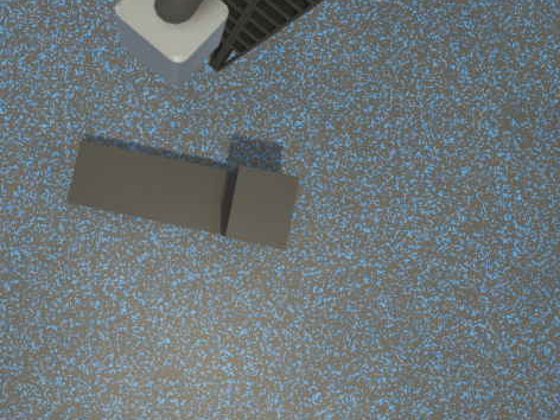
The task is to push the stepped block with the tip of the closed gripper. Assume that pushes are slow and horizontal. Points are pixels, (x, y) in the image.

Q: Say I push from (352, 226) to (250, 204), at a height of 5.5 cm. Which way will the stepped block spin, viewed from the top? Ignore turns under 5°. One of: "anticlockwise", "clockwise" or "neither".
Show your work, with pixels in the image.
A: In the image, it goes mostly left.
The center of mass is at (207, 198).
The push's line passes through the center of mass.
Pushing left, through the center of mass, slides it with almost no turn.
Answer: neither
